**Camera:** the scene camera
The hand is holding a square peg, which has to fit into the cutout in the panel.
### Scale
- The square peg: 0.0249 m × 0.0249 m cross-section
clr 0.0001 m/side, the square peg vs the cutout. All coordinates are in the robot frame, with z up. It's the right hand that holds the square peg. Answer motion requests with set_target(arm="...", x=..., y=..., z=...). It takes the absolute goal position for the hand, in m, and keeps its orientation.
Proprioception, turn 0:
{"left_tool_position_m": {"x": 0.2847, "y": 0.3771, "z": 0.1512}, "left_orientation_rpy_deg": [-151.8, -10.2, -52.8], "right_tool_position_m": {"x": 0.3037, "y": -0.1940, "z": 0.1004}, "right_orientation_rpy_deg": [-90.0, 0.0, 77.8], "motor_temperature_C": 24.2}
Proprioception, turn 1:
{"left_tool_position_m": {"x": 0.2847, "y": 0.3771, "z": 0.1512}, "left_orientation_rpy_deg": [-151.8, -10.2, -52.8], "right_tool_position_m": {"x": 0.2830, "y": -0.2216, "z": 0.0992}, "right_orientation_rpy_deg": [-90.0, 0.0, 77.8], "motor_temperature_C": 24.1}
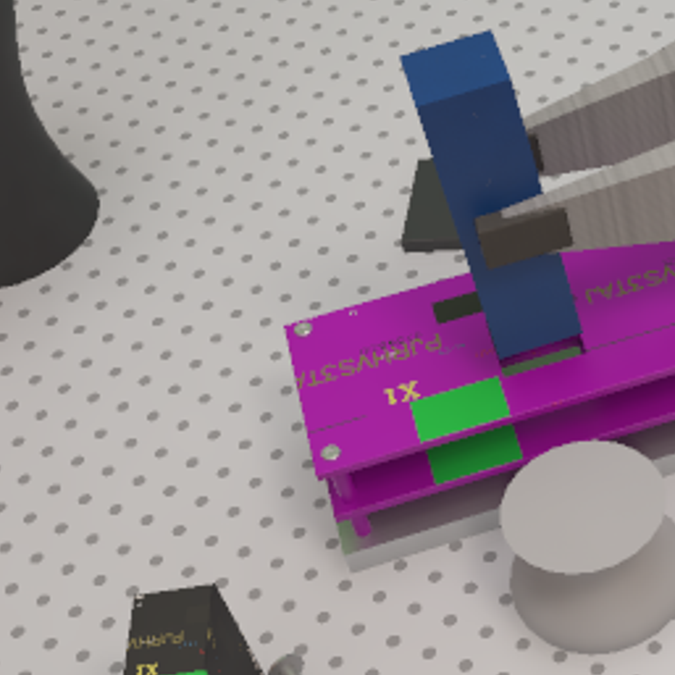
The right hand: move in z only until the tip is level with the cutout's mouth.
set_target(arm="right", x=0.2830, y=-0.2216, z=0.0892)

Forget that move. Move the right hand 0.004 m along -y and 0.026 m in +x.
set_target(arm="right", x=0.3090, y=-0.2256, z=0.0992)
